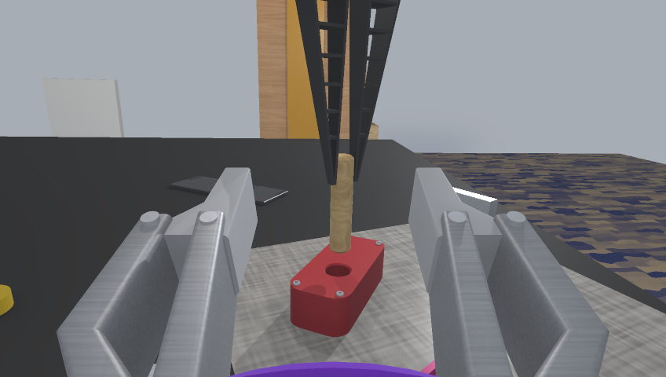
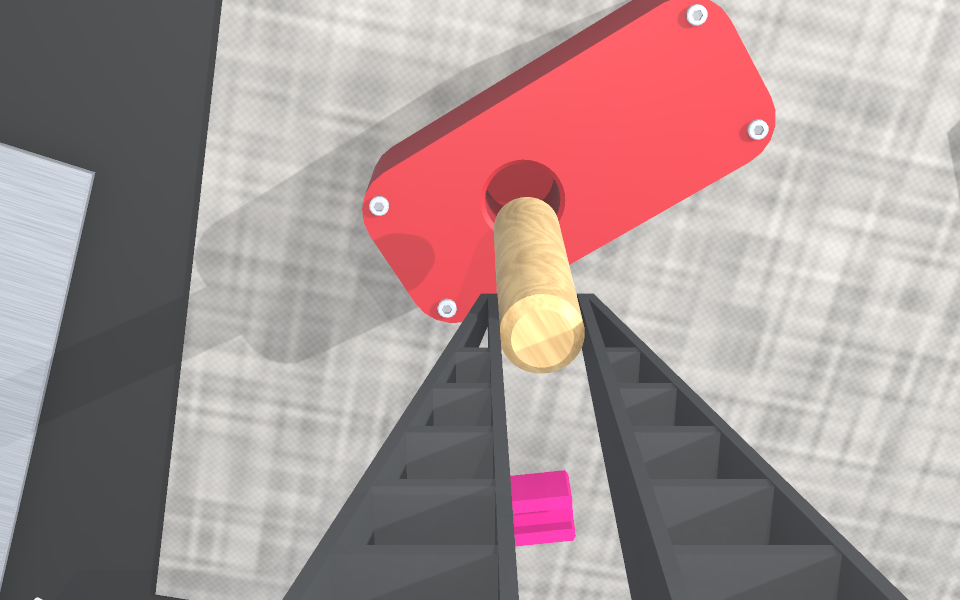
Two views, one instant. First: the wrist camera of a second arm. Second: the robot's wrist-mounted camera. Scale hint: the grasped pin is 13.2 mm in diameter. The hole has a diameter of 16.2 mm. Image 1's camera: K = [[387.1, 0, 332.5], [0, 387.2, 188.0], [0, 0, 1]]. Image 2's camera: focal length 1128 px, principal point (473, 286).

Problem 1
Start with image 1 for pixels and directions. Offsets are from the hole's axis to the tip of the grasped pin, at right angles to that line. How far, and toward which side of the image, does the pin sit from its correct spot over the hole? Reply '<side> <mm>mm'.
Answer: right 1mm

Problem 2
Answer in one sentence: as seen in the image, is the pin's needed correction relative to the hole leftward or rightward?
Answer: Its needed correction is leftward.

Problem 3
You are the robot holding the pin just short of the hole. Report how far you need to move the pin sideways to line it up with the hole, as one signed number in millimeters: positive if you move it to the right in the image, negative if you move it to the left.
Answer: -1 mm

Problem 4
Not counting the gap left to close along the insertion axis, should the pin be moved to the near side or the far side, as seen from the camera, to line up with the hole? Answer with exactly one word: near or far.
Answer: far
